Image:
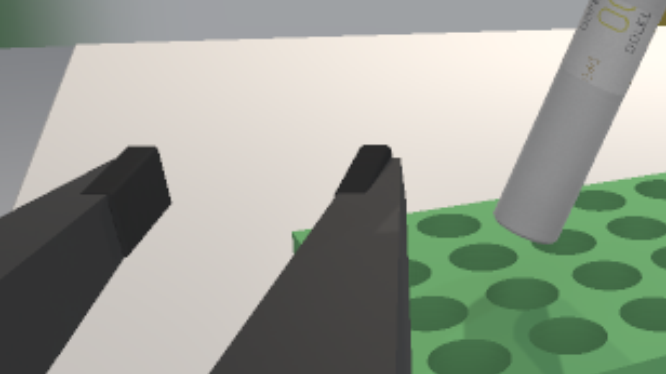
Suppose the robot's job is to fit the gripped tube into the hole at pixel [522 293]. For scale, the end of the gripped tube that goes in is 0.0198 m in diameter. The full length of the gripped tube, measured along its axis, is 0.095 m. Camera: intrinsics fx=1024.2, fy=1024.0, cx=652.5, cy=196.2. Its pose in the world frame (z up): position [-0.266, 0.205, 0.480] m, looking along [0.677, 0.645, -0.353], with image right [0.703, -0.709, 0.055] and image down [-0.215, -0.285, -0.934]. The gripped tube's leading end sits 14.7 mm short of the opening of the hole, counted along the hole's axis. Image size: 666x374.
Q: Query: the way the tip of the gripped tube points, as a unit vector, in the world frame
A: [-0.36, 0.17, -0.92]
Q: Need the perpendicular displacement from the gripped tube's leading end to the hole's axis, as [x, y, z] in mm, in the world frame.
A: [-7.4, -8.9, 0.0]
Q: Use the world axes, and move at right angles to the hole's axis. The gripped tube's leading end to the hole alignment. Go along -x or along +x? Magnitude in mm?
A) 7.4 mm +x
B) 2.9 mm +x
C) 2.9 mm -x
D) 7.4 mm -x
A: D
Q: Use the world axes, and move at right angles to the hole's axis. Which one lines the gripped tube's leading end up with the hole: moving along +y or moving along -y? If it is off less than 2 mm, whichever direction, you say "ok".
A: -y
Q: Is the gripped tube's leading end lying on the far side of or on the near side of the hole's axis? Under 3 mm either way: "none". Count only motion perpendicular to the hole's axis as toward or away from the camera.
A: Far side
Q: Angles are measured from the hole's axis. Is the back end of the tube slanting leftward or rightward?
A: It slants rightward.
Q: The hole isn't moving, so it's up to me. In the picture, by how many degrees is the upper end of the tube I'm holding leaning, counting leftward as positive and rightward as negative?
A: -23°
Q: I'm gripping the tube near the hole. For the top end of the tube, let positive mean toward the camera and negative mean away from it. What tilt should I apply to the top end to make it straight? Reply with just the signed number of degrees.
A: 6
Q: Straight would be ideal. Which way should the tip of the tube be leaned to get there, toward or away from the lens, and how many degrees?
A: Away from the lens, 6°
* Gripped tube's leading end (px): (524, 229)
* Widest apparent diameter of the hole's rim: 74 px
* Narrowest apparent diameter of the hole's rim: 32 px
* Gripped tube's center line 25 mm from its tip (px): (560, 151)
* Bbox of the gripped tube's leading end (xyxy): [495, 214, 552, 244]
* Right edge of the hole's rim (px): (559, 293)
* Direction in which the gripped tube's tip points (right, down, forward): [-0.43, 0.88, 0.19]
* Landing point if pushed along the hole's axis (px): (523, 275)
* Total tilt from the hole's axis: 24 degrees
